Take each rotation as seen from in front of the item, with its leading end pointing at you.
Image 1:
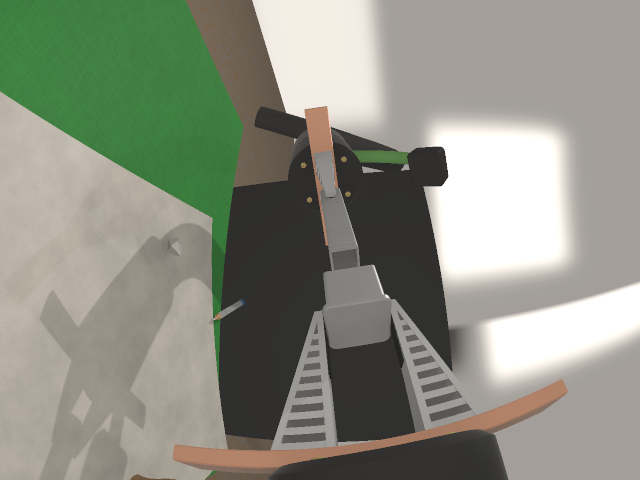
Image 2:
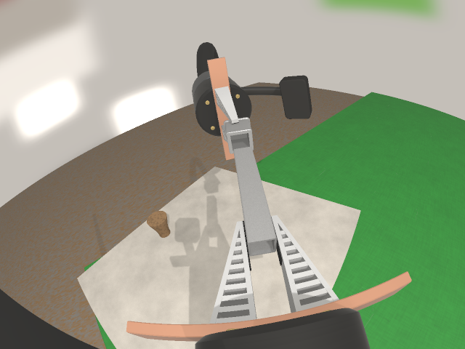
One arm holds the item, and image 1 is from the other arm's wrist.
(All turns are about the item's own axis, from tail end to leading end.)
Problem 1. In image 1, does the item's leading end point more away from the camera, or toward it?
toward
